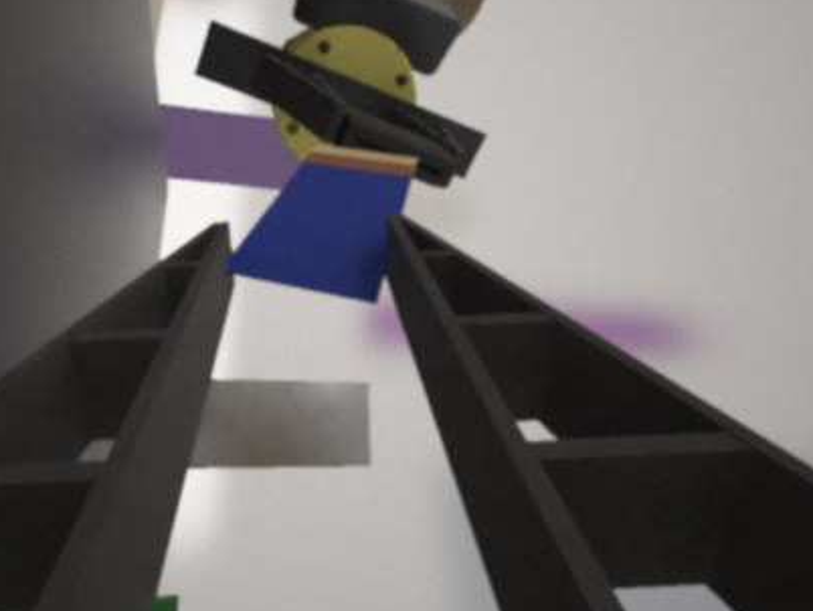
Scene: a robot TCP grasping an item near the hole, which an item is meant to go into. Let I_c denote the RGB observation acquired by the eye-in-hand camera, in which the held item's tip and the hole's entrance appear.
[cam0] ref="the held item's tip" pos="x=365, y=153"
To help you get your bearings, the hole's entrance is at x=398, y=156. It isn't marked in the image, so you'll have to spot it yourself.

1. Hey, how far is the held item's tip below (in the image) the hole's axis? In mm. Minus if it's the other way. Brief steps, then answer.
Tip at x=365, y=153, hole at x=398, y=156
Gap along the axis ≈ 13.6 mm
Pushed straight in, it lands at x=358, y=141
Its miss has a component of 15.5 px toward the top of the picture
Scale that way ≈ 3.87 px/mm
Offset = 15.5 / 3.87 = 4.0 mm
Answer: -4.0
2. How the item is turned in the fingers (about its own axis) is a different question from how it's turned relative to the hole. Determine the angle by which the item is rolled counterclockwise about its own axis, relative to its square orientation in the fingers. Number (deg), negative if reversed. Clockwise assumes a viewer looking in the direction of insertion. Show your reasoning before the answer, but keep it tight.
Across its tip, its midline runs from x=316, y=146 to x=416, y=159
Square in the fingers, that would run from x=316, y=149 to x=417, y=157
So it's rolled about 3° clockwise
Answer: -3
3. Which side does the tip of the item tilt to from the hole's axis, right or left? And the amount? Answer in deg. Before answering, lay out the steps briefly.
Tip at x=365, y=153
50 mm back along its center line: x=296, y=283
If it were straight, that would be at x=412, y=235
The difference has a component of 111.6 px left
At about 7.26 px/mm, that's 111.6 / 7.26 = 15.4 mm
Its back end leans asin(15.4 / 50) = 18° that way, so its tip points right
Answer: 18° right
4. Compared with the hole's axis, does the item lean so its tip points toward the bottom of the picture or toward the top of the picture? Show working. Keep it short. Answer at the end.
Tip at x=365, y=153
50 mm back along its center line: x=296, y=283
If it were straight, that would be at x=412, y=235
The difference has a component of 56.7 px toward the bottom of the picture
At about 6.63 px/mm, that's 56.7 / 6.63 = 8.6 mm
Its back end leans asin(8.6 / 50) = 10° that way, so its tip points toward the top of the picture
Answer: Up
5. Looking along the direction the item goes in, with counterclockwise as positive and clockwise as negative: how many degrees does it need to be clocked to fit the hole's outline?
-19°
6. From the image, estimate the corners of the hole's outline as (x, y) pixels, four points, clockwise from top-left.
x=356, y=137, x=441, y=171, x=438, y=175, x=354, y=142
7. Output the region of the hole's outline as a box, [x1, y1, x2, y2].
[354, 137, 441, 175]
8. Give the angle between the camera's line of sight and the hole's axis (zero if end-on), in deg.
17
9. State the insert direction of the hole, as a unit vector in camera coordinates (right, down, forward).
[-0.02, -0.33, 0.94]
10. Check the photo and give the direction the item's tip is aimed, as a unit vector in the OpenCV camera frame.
[0.29, -0.48, 0.83]
